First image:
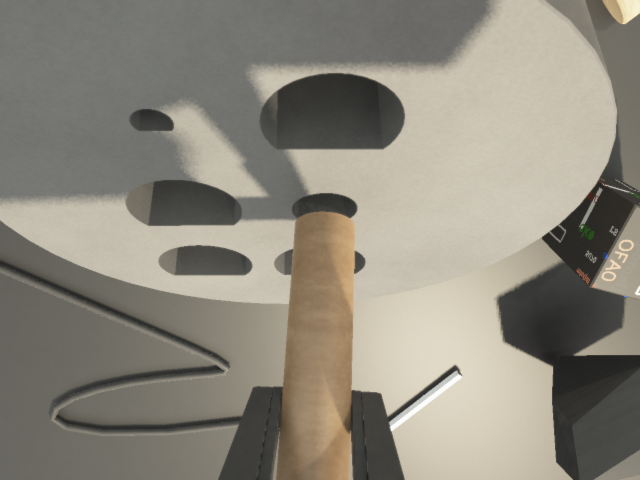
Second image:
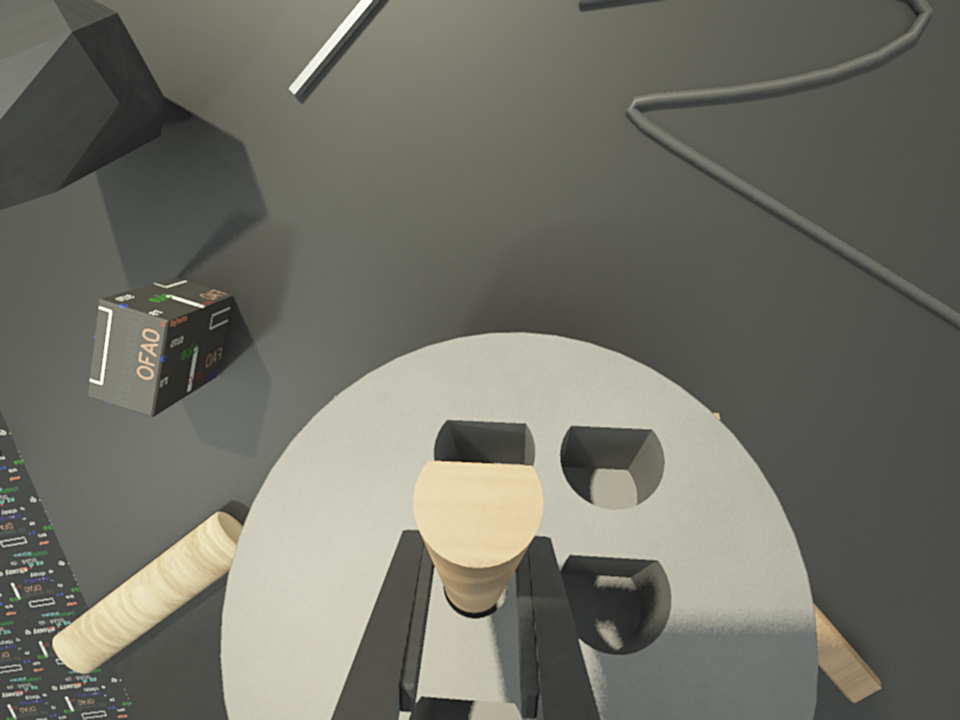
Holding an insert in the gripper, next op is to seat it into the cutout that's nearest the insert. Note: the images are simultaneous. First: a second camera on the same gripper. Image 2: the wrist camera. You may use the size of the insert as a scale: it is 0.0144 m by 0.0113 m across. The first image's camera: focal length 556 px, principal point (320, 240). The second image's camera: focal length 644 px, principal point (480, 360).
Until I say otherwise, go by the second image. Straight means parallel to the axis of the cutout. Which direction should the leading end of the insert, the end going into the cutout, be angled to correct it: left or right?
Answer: right
